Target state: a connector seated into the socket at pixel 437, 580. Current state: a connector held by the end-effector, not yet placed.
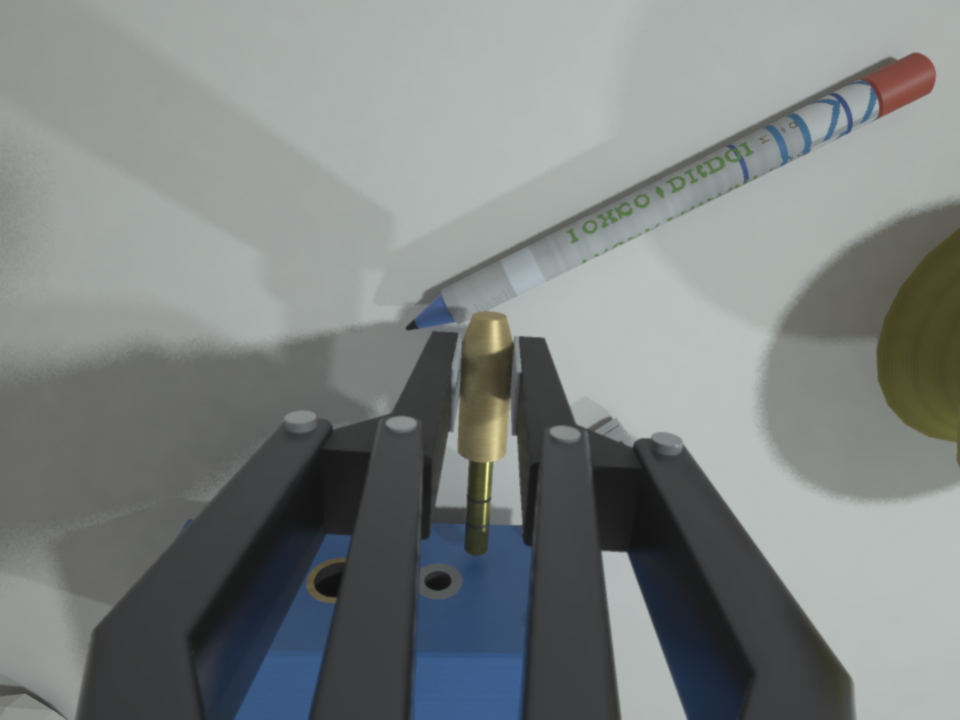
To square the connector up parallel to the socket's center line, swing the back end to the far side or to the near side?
Near side
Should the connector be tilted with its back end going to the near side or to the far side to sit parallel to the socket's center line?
Near side
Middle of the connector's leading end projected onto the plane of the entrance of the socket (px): (475, 558)
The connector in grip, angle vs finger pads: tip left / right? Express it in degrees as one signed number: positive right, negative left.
0.0
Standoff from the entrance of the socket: 2.5 mm
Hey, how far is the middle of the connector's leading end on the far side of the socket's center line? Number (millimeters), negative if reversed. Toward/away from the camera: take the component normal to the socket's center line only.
8.7
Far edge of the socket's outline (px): (438, 571)
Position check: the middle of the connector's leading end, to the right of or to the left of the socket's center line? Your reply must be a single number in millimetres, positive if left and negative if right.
-9.6
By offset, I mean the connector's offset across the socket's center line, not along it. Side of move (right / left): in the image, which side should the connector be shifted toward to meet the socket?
Left
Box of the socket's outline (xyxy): [424, 571, 451, 590]
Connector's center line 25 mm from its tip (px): (480, 467)
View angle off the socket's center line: 46.7 degrees
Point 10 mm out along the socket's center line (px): (438, 549)
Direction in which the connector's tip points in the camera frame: [-0.05, 0.94, 0.34]
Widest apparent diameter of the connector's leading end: 17 px
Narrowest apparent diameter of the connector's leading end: 10 px
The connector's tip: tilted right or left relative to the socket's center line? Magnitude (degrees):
0.4 degrees left
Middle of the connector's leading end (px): (475, 550)
